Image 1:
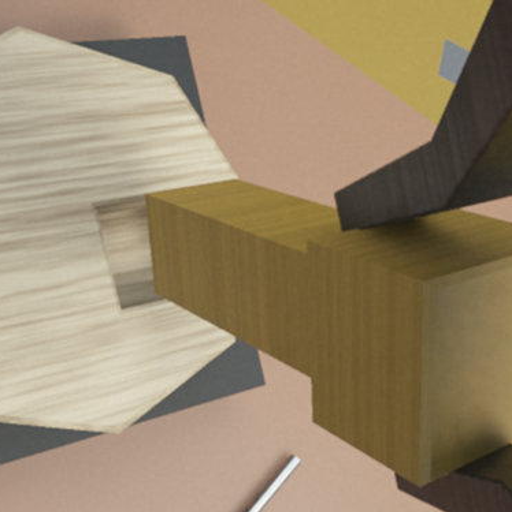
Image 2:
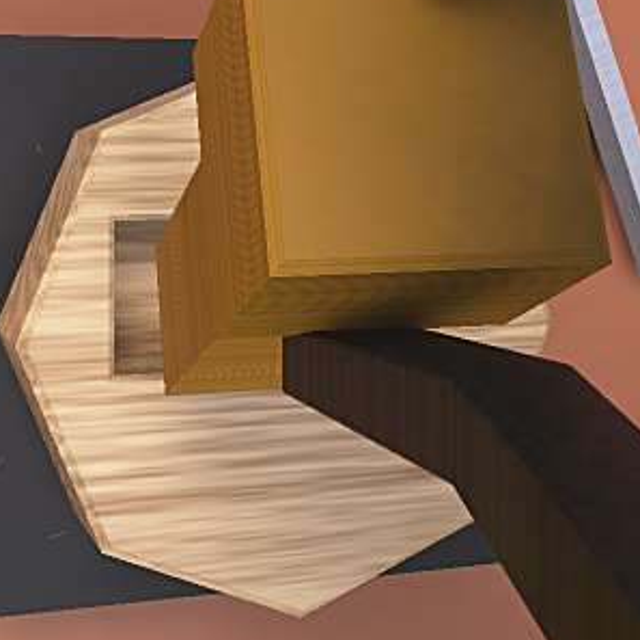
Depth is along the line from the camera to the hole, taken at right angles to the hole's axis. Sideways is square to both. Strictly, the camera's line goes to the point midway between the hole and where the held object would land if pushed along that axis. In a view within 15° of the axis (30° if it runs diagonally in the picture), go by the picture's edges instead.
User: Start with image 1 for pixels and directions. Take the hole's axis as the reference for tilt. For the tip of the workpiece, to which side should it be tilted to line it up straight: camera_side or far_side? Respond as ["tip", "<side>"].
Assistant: ["tip", "far_side"]
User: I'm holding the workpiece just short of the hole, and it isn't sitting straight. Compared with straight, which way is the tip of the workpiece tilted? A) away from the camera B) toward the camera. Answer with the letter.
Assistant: B
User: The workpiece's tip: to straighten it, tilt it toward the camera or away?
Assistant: Away, by 3°.
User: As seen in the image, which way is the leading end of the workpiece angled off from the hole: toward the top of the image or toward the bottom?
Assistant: top
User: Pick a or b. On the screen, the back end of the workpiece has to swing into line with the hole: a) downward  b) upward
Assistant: b
